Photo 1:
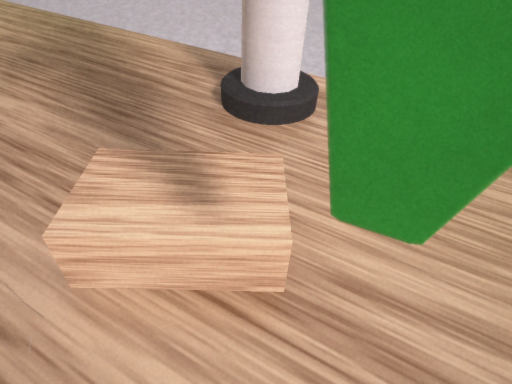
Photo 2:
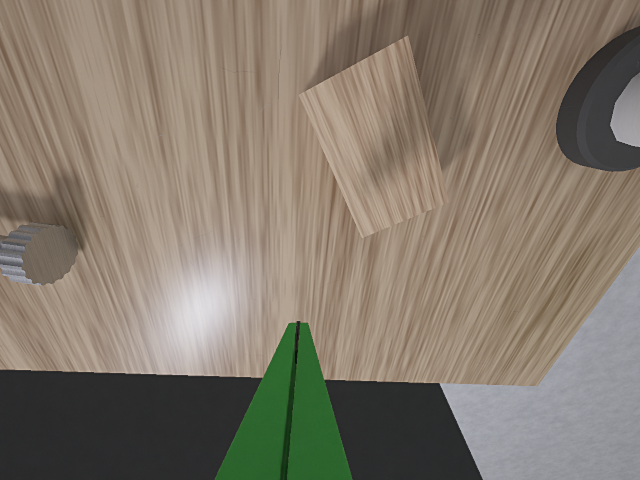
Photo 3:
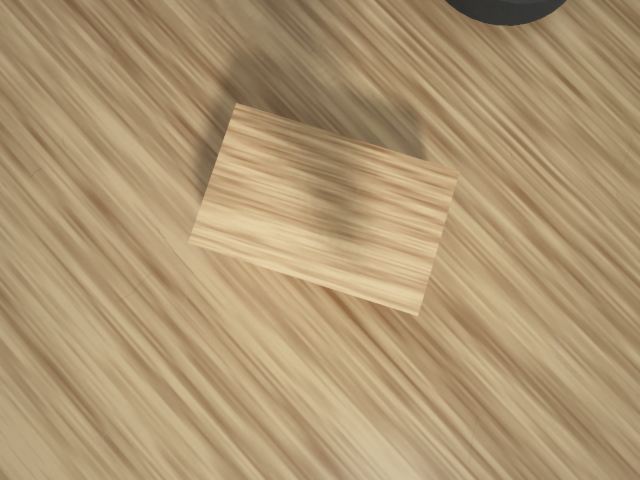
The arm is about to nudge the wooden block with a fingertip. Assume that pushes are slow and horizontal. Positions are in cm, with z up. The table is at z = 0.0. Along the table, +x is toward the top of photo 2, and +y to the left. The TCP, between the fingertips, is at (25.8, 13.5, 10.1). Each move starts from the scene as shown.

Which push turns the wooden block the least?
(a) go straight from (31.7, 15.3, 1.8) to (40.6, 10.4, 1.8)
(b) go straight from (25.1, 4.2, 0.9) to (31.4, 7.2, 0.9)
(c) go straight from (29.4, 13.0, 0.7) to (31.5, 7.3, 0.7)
(b)
